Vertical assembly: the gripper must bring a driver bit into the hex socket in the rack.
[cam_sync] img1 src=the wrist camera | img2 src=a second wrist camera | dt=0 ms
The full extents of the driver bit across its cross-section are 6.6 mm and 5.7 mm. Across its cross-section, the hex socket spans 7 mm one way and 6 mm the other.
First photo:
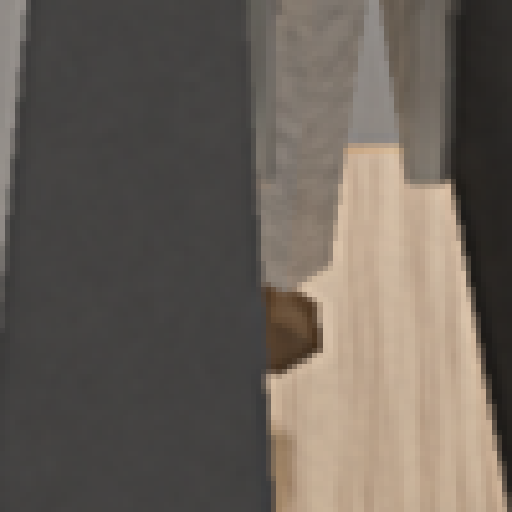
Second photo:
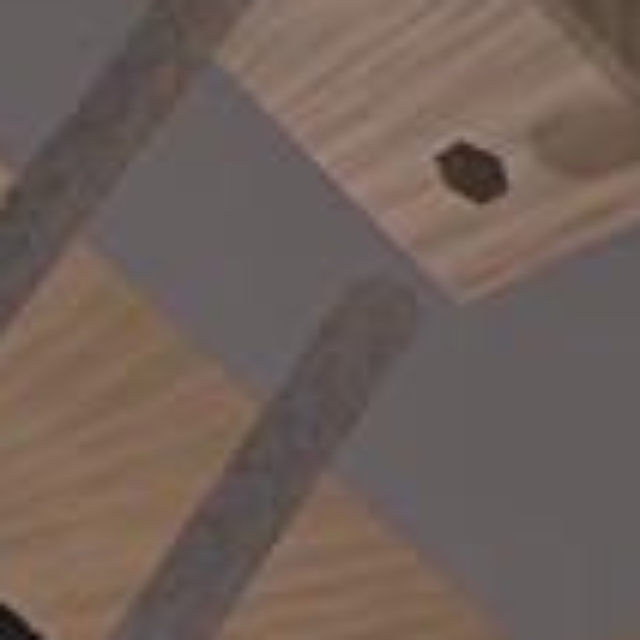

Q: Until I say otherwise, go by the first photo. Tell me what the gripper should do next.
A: It's lined up and straight, so guide it straight in.
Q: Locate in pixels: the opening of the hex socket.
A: (276, 327)
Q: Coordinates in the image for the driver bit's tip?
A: (284, 244)
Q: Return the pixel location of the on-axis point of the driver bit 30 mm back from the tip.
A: (304, 39)
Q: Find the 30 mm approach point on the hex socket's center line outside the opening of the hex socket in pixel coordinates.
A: (293, 148)
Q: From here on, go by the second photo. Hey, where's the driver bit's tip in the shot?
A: (389, 299)
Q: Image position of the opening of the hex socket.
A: (472, 173)
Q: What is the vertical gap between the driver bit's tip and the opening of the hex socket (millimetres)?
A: 14.8 mm
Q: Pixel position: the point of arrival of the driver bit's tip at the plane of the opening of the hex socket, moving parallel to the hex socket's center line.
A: (473, 173)
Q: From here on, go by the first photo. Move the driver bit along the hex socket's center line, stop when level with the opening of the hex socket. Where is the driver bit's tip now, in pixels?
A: (276, 327)
